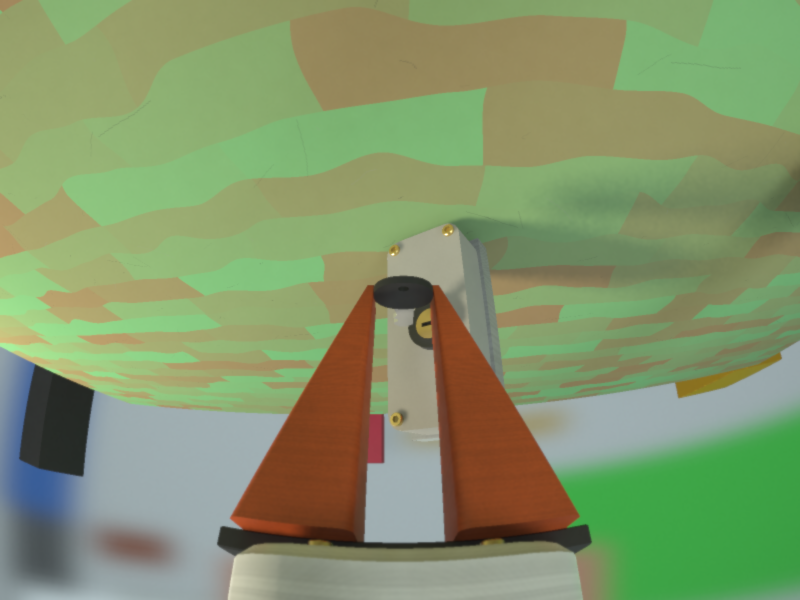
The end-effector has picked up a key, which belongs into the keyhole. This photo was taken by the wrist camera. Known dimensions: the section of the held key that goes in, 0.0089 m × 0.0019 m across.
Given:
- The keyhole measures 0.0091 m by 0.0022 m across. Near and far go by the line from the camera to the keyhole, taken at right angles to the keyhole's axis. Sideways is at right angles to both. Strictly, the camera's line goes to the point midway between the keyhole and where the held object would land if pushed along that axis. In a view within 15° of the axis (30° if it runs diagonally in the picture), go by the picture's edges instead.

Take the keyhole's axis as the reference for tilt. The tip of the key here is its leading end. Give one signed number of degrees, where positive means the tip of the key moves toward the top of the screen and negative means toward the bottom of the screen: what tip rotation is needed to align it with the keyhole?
20
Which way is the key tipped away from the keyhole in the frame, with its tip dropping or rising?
dropping
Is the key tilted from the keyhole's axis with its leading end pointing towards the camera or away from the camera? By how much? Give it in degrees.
27° away
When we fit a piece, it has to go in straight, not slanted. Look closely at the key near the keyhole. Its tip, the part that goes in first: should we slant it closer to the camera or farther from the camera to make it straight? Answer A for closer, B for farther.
A
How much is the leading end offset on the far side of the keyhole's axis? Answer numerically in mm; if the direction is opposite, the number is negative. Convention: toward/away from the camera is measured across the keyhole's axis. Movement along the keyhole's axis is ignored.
7
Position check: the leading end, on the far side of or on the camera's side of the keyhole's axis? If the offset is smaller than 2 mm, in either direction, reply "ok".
far side
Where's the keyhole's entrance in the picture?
x=429, y=322
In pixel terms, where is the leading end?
x=402, y=324
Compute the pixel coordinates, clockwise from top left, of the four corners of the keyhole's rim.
x=421, y=323, x=438, y=318, x=438, y=322, x=421, y=327
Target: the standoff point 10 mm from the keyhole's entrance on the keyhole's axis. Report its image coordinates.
x=419, y=315
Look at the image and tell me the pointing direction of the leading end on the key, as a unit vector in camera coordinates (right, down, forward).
[0.00, 0.43, 0.90]
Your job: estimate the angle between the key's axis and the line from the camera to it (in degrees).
22
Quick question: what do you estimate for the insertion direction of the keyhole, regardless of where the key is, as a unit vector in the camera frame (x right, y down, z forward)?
[0.54, 0.37, 0.75]
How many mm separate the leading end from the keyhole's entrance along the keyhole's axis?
8 mm
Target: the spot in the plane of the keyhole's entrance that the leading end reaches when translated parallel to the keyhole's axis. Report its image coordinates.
x=411, y=329
